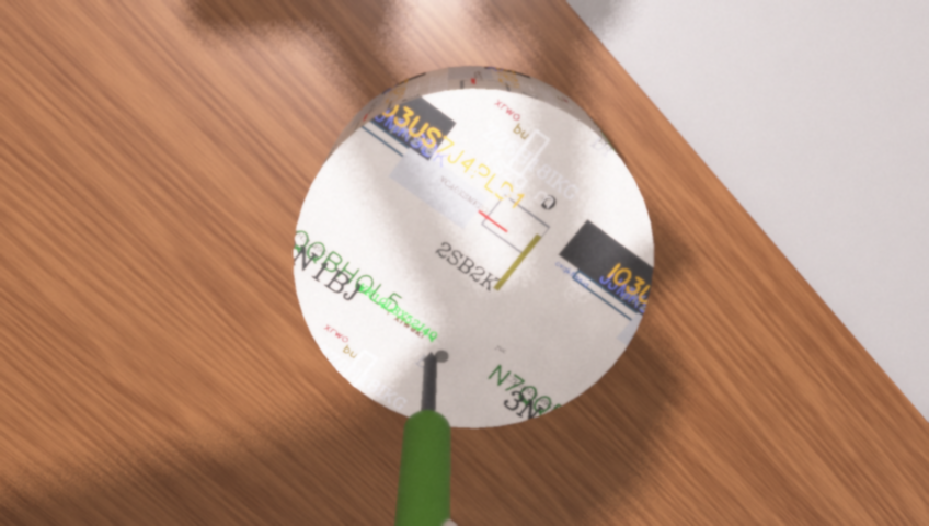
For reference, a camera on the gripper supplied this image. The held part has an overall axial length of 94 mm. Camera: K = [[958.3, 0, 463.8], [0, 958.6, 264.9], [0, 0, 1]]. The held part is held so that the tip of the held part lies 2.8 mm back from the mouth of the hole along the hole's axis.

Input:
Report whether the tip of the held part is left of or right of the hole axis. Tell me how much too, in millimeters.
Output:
2.5 mm left
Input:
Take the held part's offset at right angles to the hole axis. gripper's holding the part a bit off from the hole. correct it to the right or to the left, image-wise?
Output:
to the right
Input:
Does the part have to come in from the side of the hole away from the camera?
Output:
No
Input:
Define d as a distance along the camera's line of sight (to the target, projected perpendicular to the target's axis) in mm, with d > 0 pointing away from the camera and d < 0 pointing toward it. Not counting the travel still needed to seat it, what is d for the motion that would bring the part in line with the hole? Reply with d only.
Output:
2.2
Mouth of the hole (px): (441, 356)
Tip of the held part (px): (431, 352)
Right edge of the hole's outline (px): (448, 356)
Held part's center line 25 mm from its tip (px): (428, 403)
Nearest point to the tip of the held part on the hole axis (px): (441, 361)
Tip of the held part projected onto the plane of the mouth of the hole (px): (431, 347)
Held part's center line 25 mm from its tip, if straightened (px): (428, 403)
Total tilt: 0 degrees
